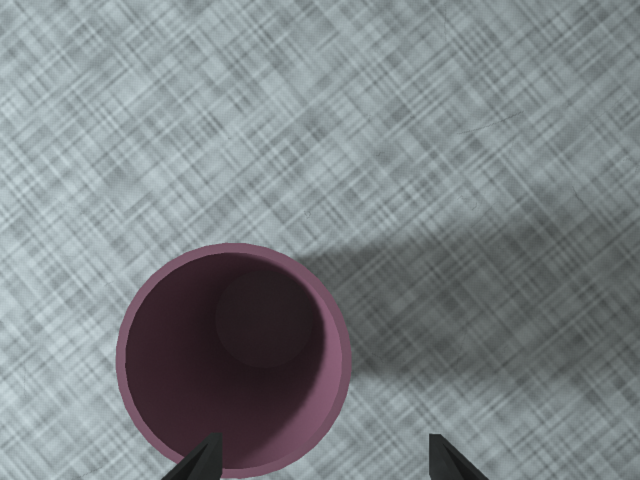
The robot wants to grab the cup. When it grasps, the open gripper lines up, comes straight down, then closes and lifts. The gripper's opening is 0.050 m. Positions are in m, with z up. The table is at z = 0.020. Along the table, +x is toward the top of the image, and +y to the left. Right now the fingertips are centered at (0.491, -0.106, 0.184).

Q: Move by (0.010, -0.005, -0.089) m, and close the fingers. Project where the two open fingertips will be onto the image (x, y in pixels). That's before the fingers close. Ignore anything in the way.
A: (276, 341) and (399, 341)

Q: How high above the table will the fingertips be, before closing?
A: 0.075 m

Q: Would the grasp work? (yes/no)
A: yes

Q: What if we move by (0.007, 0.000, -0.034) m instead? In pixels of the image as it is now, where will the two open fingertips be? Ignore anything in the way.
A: (243, 386) and (407, 387)

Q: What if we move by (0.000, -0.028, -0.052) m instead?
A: (335, 391) and (484, 392)

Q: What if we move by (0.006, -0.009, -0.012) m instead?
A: (265, 412) and (454, 413)

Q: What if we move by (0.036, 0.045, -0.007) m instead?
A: (51, 299) and (247, 299)
